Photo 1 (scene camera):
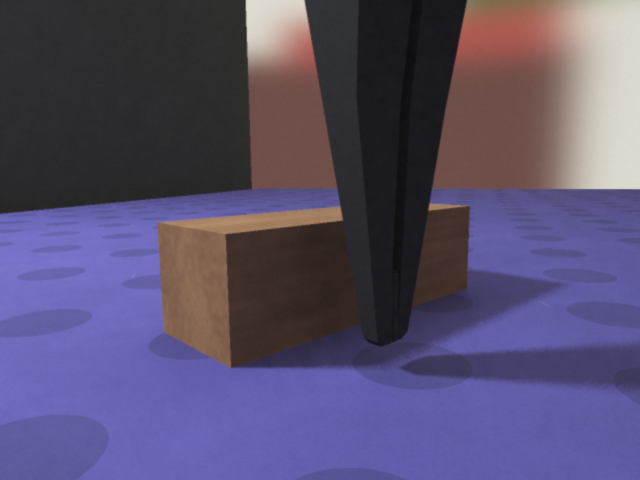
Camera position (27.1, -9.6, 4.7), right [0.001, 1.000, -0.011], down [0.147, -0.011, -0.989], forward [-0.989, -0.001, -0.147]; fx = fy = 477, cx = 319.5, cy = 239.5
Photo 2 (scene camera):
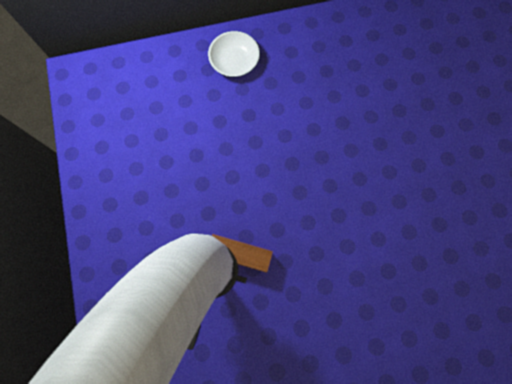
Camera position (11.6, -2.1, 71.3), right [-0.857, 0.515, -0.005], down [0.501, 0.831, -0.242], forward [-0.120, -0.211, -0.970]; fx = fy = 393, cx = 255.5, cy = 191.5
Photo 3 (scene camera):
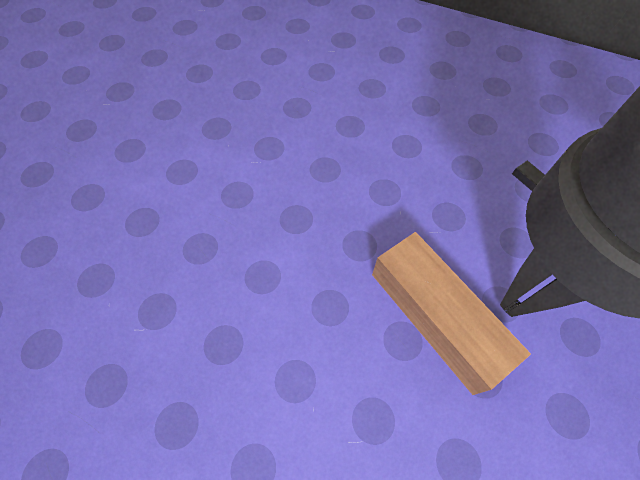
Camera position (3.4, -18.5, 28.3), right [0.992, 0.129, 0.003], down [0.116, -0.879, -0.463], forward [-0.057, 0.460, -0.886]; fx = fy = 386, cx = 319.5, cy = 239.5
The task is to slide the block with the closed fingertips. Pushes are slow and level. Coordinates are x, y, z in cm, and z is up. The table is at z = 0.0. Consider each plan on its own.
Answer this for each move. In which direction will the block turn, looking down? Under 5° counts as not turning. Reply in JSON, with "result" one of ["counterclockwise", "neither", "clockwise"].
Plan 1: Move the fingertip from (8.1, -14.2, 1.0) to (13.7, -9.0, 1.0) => {"result": "counterclockwise"}
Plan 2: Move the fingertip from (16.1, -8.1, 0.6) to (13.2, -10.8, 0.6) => {"result": "clockwise"}
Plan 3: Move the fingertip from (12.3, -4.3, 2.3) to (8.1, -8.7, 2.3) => {"result": "counterclockwise"}
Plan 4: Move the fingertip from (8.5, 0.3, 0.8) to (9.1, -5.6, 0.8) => {"result": "counterclockwise"}
